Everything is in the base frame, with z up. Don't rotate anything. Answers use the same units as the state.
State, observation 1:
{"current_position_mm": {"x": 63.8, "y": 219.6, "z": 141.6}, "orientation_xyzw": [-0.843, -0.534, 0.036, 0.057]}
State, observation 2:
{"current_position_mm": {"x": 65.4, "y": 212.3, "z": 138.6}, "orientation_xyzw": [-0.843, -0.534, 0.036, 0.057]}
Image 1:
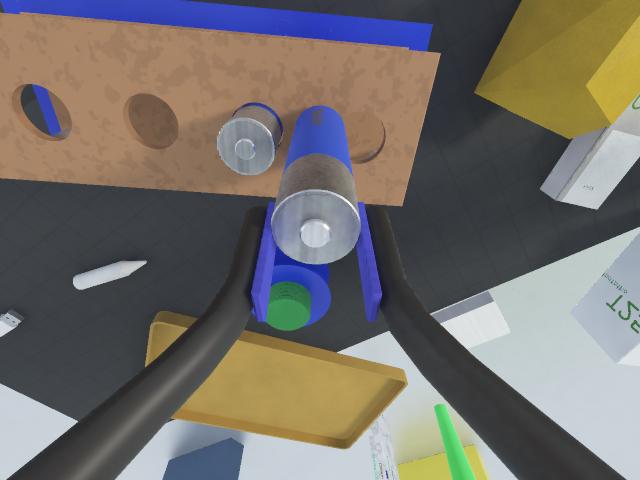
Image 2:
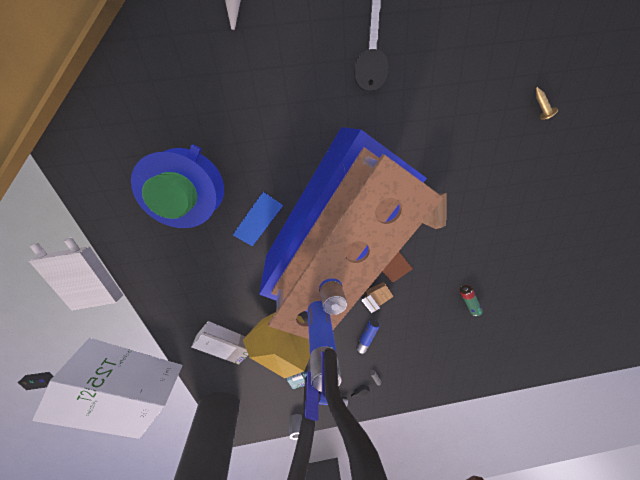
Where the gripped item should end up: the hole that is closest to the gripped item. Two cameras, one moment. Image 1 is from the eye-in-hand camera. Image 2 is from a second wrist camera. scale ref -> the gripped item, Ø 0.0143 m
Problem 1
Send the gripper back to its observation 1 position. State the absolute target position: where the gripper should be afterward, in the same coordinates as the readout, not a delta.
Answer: {"x": 63.8, "y": 219.6, "z": 141.6}
